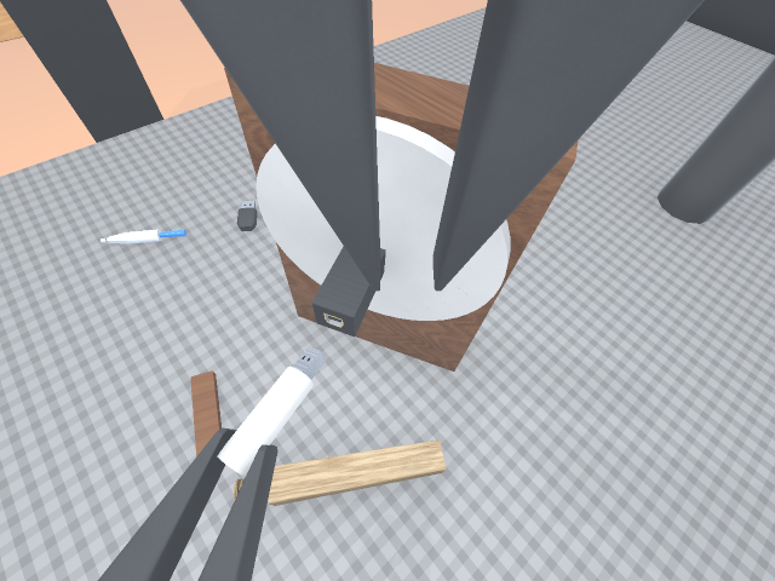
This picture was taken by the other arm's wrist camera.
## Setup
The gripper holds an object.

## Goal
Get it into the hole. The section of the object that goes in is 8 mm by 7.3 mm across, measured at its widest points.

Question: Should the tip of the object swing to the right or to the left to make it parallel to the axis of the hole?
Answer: Left

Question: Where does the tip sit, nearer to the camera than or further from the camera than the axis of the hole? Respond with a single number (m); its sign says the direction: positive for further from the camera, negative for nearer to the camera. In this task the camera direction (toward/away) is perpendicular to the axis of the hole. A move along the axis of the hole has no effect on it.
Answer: 0.0014

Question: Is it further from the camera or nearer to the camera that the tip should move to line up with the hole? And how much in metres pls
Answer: Nearer, 0.0014 m

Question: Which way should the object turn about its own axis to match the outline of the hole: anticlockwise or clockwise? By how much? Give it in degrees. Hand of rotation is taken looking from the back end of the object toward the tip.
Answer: Can't tell exactly from this view: somewhere between 48 degrees clockwise and 17 degrees clockwise. A closer look or another angle would help.
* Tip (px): (318, 353)
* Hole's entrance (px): (333, 320)
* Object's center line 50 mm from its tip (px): (238, 457)
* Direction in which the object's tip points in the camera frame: [0.52, -0.71, 0.48]

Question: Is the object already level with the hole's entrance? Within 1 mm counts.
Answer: No
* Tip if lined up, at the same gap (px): (318, 351)
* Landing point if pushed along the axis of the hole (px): (334, 322)
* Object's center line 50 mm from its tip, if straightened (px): (259, 469)
